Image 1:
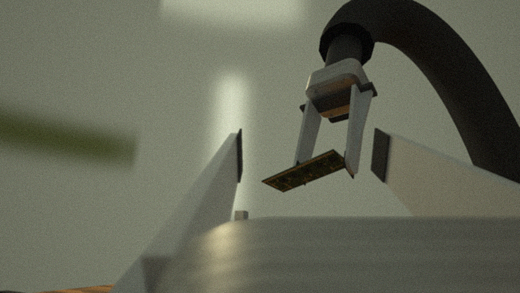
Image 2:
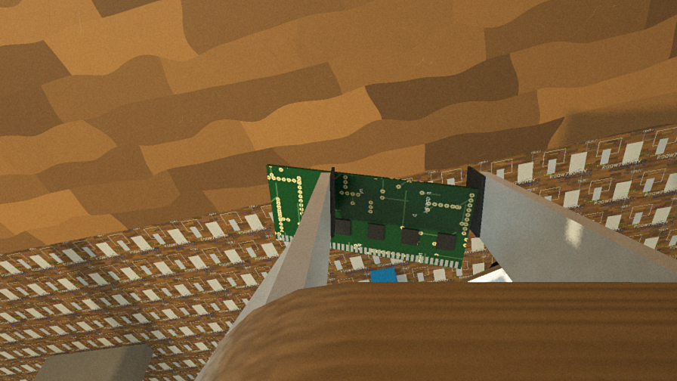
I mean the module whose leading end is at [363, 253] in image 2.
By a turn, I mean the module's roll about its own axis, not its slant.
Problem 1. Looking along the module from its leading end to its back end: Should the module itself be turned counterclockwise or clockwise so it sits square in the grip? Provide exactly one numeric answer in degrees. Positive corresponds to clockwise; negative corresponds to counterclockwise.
13
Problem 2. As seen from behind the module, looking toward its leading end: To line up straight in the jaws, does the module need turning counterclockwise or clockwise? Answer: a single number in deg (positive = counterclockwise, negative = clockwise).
13
